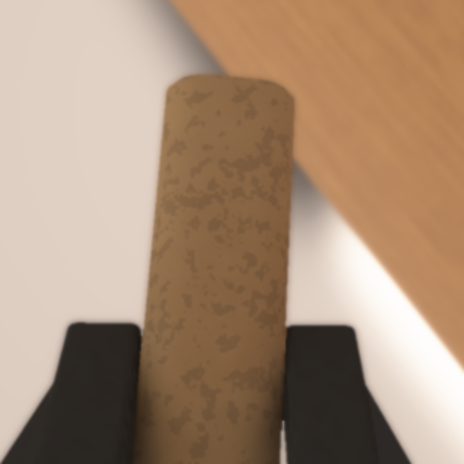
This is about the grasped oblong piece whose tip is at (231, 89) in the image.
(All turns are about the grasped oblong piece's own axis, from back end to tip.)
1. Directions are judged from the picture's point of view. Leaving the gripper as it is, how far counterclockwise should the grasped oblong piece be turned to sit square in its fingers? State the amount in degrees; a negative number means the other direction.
+4
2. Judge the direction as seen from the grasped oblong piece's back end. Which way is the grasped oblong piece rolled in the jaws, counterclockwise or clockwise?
Clockwise
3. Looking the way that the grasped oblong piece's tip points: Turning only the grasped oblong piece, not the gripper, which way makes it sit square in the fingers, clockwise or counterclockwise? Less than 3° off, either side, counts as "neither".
Counterclockwise
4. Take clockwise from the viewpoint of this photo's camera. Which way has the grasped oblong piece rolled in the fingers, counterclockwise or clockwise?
Clockwise
